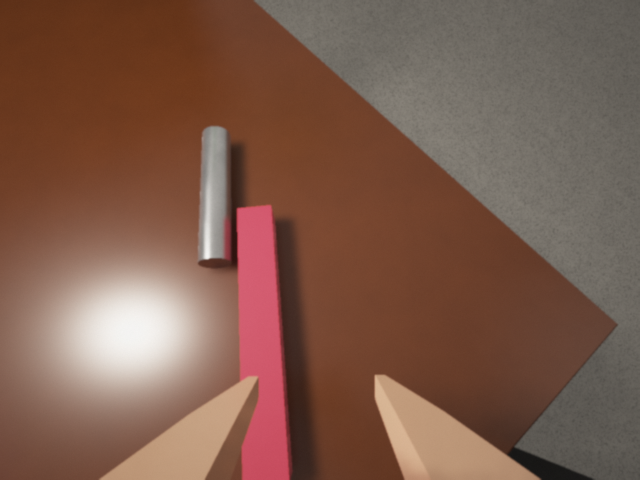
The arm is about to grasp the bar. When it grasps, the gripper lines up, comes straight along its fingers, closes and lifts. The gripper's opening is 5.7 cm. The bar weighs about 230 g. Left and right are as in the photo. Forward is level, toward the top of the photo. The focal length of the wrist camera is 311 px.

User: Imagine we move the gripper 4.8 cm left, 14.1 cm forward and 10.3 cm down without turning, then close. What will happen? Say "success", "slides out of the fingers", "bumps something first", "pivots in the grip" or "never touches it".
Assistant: never touches it

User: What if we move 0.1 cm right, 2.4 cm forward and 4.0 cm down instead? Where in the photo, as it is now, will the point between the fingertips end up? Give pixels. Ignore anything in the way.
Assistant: (318, 341)

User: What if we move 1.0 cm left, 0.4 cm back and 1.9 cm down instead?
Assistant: (297, 393)

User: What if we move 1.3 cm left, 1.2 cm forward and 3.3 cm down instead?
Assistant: (295, 362)

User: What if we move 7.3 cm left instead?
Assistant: (168, 387)
